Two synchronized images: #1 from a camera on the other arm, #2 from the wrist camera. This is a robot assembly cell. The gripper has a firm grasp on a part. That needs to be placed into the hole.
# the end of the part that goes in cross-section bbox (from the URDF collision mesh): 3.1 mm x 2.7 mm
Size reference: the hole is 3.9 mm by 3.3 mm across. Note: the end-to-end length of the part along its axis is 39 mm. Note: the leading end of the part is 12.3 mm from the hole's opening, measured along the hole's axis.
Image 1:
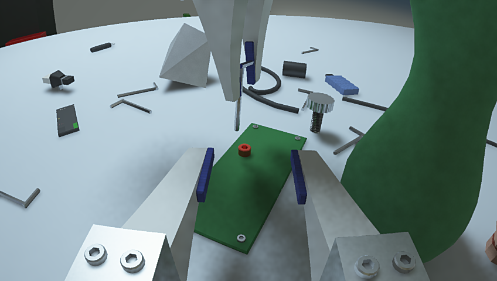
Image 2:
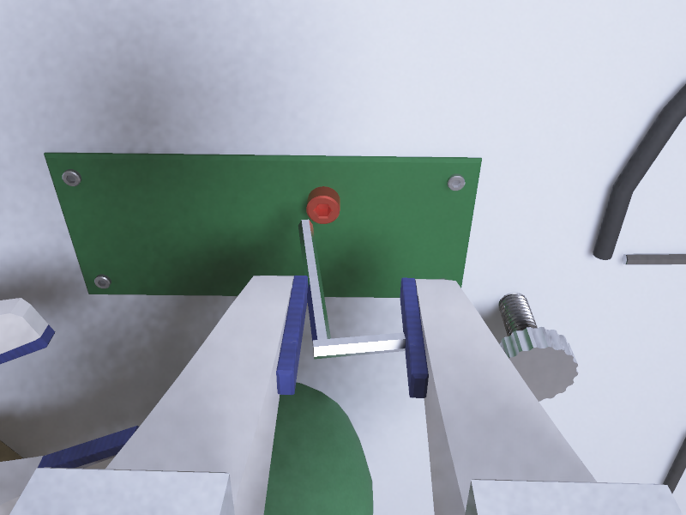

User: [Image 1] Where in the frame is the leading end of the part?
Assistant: (236, 130)
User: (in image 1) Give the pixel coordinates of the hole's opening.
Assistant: (244, 147)
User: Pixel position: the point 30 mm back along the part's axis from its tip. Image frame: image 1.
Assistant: (240, 79)
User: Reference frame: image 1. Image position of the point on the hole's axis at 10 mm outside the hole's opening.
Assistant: (245, 133)
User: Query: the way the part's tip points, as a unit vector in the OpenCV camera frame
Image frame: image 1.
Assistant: [-0.09, 0.90, 0.43]
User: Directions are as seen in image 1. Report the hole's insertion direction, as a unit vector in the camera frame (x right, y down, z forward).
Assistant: [-0.05, 0.83, 0.55]
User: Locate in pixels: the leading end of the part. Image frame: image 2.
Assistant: (305, 224)
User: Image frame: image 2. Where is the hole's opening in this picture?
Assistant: (323, 211)
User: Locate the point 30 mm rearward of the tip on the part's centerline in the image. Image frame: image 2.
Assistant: (318, 317)
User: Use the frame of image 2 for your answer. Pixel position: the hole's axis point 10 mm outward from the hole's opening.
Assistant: (321, 235)
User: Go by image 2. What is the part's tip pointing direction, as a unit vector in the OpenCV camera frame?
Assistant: [-0.13, -0.56, 0.82]
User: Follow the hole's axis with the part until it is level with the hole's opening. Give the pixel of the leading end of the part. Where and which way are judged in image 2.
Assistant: (308, 194)
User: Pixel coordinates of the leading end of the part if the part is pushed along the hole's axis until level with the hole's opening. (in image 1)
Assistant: (235, 147)
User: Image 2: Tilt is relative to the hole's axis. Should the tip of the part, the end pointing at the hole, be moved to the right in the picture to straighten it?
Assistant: Yes
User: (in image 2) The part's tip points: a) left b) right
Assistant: a
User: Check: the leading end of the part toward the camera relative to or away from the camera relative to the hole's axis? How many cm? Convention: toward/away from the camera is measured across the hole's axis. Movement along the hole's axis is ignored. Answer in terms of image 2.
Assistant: Toward, 0.4 cm
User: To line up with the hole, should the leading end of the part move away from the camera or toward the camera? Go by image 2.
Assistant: Away
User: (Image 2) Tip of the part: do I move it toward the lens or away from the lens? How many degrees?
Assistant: Toward the lens, 2°
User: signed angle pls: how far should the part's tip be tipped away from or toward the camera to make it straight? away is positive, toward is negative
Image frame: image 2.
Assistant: -2°
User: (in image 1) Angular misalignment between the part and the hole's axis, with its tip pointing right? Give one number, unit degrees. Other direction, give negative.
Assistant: -2
